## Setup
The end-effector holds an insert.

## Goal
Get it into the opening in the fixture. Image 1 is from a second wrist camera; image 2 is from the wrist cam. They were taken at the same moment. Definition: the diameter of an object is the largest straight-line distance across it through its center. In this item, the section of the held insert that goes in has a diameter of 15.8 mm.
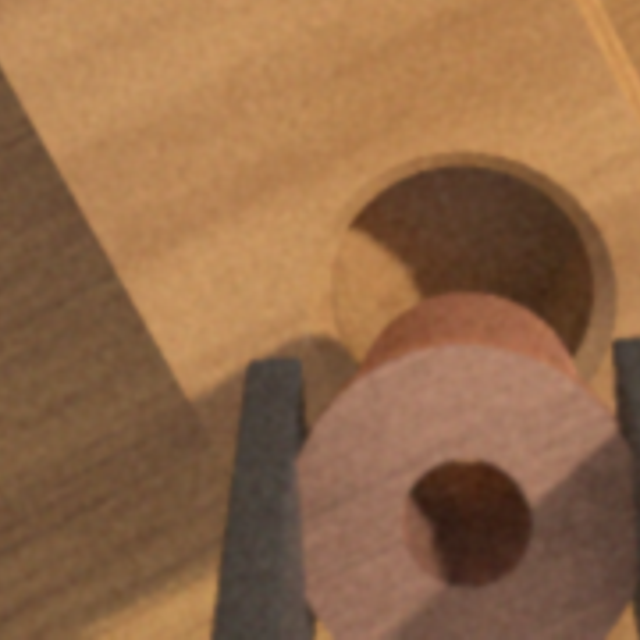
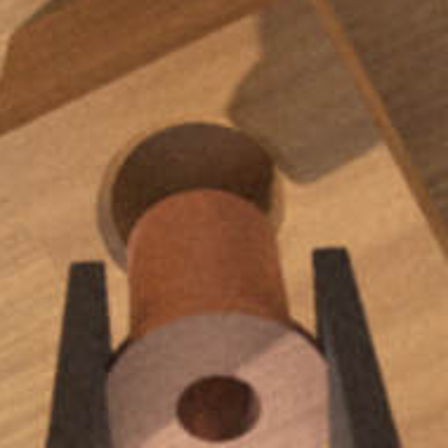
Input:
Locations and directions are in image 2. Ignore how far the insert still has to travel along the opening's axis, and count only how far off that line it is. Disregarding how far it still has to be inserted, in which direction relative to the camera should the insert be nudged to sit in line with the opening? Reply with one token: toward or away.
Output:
away

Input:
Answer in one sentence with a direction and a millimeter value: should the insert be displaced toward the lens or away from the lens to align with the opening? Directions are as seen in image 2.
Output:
It should be displaced 2.0 mm away from the lens.

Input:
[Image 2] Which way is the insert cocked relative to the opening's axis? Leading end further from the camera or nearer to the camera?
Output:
nearer

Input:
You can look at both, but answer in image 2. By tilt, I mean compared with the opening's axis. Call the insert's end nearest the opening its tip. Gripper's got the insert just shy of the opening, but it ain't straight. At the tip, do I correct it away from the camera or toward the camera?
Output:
Away
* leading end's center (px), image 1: (467, 405)
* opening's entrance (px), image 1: (462, 300)
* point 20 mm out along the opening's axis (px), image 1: (469, 416)
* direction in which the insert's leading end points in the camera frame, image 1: [0.06, -0.03, 1.00]
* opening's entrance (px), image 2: (198, 209)
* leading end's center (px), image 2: (202, 253)
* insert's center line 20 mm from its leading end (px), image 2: (216, 387)
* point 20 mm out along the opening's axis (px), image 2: (205, 302)
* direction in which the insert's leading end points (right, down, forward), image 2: [-0.02, -0.38, 0.93]
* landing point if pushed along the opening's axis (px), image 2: (198, 193)
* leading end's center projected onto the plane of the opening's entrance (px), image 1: (462, 325)

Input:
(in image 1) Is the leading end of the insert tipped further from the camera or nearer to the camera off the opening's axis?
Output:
further

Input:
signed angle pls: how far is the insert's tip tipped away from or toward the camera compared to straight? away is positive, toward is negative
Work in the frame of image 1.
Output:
+8°
